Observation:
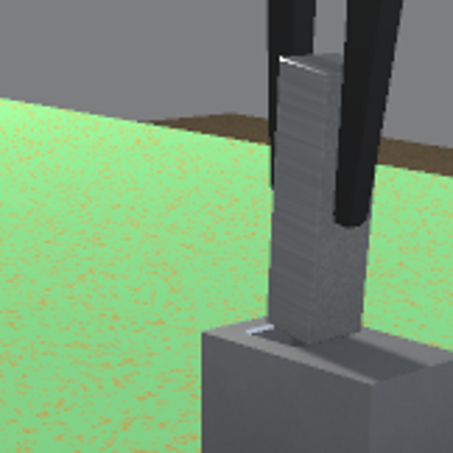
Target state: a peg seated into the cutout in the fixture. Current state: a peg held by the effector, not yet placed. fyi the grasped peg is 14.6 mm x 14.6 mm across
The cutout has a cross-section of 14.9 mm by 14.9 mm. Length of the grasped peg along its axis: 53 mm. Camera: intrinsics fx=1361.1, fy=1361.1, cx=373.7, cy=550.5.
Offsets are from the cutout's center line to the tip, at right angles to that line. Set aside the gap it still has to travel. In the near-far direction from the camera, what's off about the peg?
It's too near the camera.
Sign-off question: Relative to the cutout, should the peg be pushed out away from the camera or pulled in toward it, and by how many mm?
Out away from the camera, 3.7 mm
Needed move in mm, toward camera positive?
-3.7 mm
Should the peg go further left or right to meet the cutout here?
left
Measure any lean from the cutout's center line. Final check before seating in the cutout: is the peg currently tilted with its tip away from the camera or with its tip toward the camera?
It is tilted with its tip 6° away from the camera.
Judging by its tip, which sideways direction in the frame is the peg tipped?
Left
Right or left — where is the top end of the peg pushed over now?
It is pushed over to the right.
